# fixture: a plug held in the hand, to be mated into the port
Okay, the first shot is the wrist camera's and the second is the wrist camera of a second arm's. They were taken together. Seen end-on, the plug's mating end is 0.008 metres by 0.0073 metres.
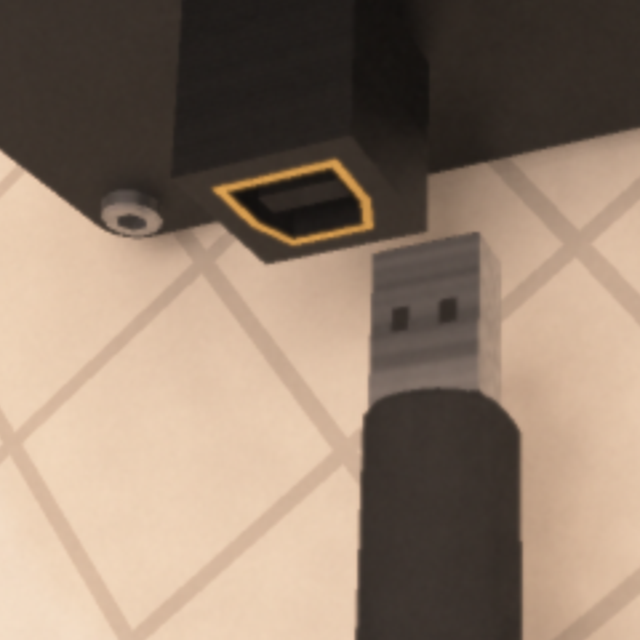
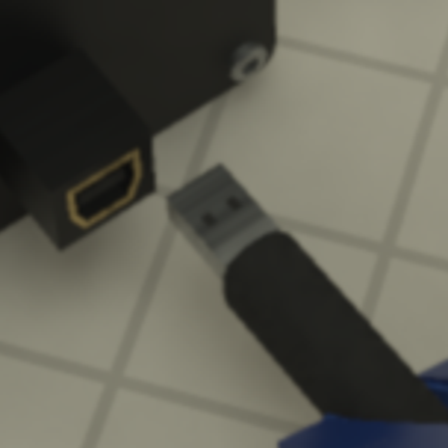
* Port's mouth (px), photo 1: [304, 206]
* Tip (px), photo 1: [445, 265]
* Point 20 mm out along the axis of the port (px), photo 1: [295, 469]
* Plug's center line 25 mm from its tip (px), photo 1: [439, 603]
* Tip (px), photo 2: [194, 196]
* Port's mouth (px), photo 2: [105, 192]
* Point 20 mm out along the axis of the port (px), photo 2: [207, 315]
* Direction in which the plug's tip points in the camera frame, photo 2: [-0.60, -0.63, 0.49]
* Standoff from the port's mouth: 4.4 mm
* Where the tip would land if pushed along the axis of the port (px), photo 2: [172, 170]
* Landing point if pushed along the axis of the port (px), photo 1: [445, 210]
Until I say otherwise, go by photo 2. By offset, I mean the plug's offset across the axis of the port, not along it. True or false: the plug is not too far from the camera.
False
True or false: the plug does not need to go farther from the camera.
True
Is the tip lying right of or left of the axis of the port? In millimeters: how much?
Right, 7.6 mm
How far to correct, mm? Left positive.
7.6 mm
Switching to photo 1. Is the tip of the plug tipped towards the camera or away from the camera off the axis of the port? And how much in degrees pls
Away, 2°
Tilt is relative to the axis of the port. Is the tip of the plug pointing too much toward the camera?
No
